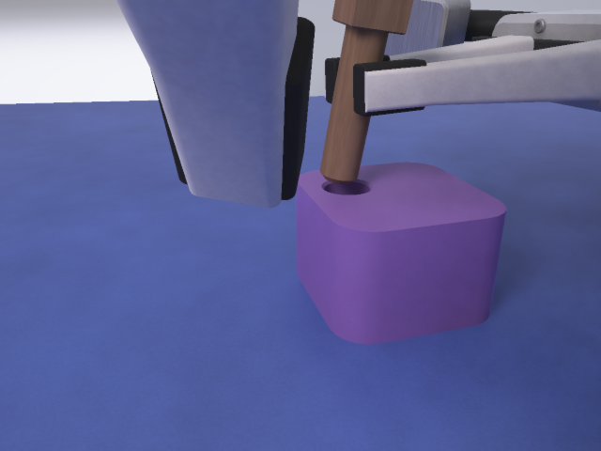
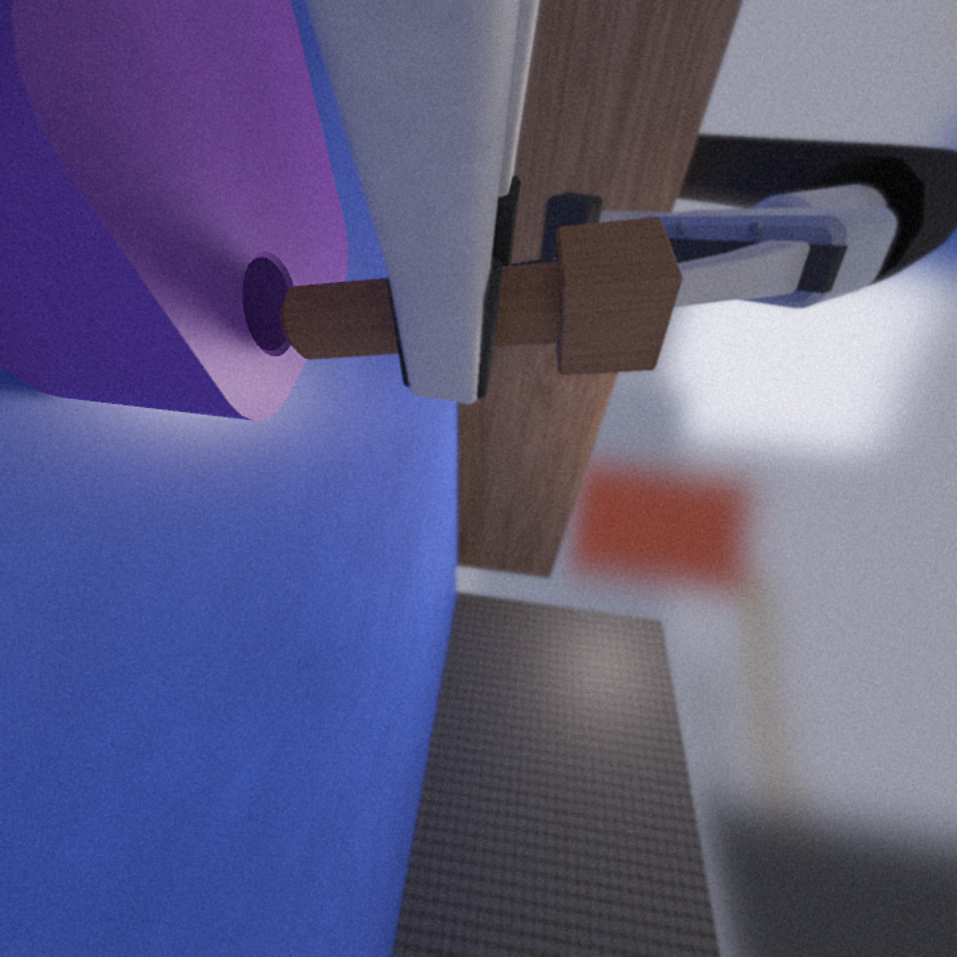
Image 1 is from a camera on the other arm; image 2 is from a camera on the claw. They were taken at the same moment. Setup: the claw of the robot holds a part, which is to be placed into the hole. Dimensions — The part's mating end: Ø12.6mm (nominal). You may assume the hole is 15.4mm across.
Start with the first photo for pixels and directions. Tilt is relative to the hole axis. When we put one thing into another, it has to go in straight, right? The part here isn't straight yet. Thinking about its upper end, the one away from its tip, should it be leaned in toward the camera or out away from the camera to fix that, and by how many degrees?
Out away from the camera, 2 degrees.
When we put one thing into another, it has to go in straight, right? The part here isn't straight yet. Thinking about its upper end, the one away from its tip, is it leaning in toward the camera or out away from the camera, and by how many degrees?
In toward the camera, 2 degrees.
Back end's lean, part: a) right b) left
a
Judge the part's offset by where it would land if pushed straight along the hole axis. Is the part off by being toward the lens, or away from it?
Toward the lens, 1 mm.
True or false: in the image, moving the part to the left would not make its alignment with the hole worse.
False
